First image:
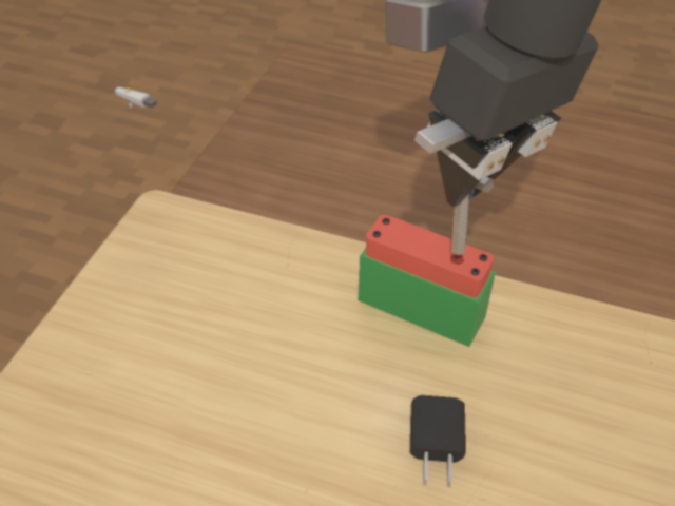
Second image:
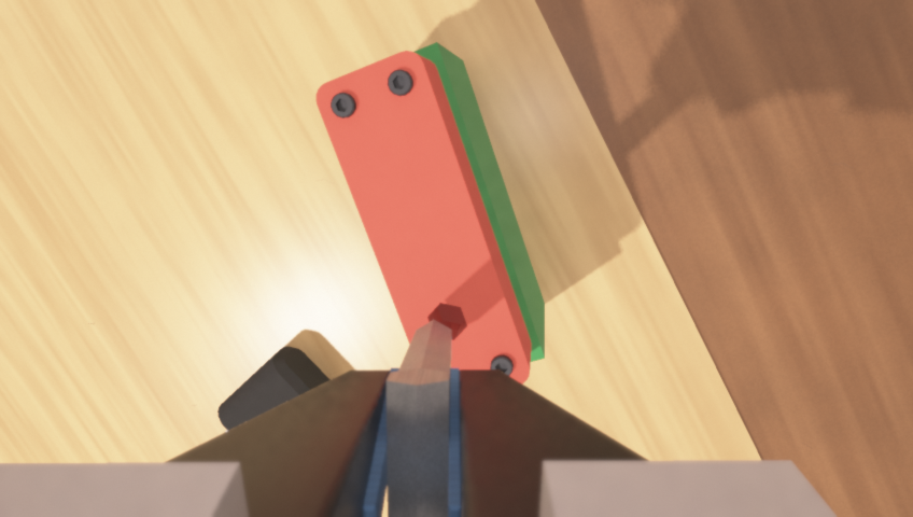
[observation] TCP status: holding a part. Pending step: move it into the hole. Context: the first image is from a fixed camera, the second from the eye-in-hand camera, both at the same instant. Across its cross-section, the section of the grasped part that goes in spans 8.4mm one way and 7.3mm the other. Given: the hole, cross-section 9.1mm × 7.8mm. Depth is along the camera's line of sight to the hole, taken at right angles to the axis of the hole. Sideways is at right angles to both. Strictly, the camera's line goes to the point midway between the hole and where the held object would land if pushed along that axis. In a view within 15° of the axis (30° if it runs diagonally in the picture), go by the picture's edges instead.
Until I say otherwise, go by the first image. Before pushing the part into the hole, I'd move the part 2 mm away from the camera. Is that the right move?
No. Swing the part's rear end 5° right and 14° toward the camera, pivoting on its tip. Twist it 19° counterclockwise, as seen from its rear end. Then make that move, and guide it straight in.
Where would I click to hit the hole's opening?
(457, 259)
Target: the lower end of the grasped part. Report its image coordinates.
(458, 251)
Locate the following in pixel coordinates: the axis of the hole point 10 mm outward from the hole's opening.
(459, 247)
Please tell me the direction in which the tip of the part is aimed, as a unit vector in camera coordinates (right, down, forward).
[0.02, 0.85, 0.52]
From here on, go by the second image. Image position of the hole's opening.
(447, 321)
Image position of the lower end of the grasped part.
(433, 339)
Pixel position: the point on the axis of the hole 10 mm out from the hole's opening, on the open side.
(439, 338)
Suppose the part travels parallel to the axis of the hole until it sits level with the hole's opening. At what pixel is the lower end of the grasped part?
(440, 325)
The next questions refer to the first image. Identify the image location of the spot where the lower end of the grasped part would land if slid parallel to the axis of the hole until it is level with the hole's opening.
(456, 261)
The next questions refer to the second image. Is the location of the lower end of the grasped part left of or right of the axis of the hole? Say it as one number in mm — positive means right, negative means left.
-1
